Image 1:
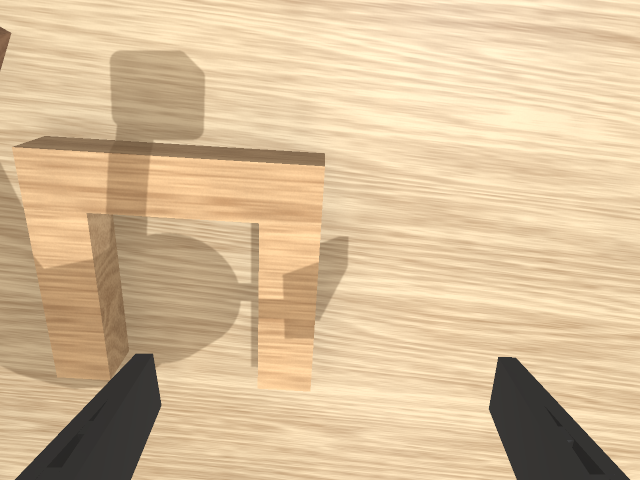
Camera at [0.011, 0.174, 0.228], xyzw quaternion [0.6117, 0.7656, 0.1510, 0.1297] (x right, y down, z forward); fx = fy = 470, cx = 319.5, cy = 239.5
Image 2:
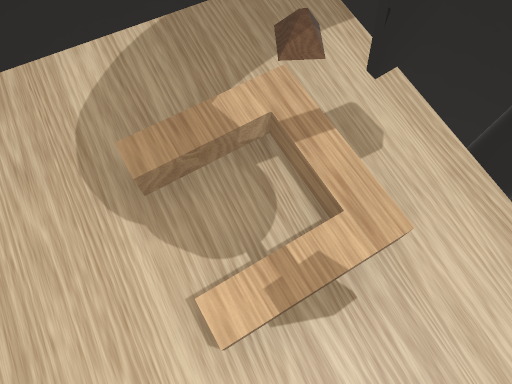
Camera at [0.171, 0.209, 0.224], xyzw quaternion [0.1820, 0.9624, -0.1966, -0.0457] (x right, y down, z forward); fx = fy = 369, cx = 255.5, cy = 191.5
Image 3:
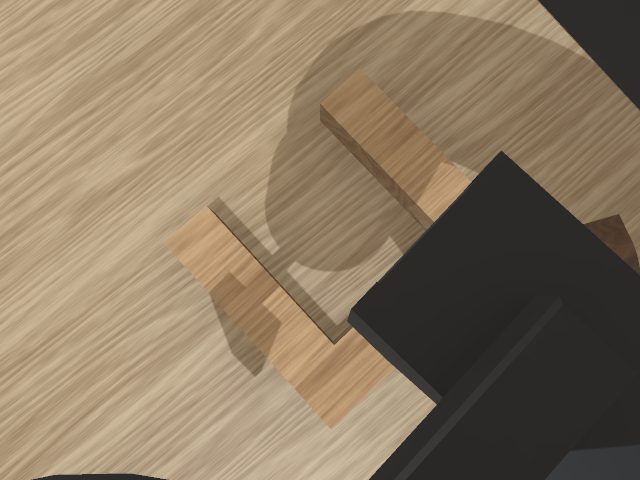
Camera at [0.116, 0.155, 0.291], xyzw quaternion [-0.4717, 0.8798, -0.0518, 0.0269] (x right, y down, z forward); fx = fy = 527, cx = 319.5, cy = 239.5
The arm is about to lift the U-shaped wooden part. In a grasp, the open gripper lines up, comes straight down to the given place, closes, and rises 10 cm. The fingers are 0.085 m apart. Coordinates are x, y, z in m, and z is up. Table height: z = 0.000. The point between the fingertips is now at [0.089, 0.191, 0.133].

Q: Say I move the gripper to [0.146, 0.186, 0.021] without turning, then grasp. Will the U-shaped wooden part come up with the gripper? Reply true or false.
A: true

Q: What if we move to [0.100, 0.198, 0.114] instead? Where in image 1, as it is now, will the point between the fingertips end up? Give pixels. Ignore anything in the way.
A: [339, 374]

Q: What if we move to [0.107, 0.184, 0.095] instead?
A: [292, 346]
